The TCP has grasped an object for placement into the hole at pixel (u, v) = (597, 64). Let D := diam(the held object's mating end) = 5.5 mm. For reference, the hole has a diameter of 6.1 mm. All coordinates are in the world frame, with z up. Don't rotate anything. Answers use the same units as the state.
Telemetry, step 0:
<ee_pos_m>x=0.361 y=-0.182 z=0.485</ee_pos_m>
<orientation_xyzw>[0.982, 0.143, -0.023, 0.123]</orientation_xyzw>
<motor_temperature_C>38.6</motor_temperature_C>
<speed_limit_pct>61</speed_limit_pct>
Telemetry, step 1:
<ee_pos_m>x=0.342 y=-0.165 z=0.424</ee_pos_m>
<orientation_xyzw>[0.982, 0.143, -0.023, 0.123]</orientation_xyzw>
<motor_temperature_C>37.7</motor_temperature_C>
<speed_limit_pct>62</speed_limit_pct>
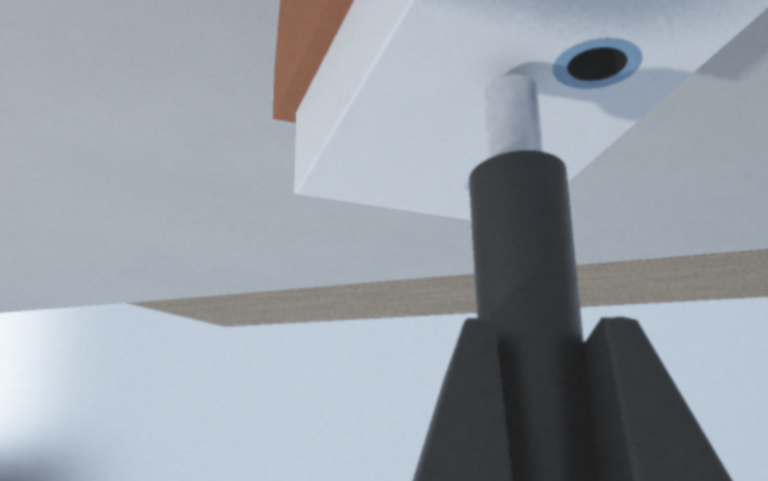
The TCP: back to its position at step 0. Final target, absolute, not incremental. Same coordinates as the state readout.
x=0.361 y=-0.182 z=0.485
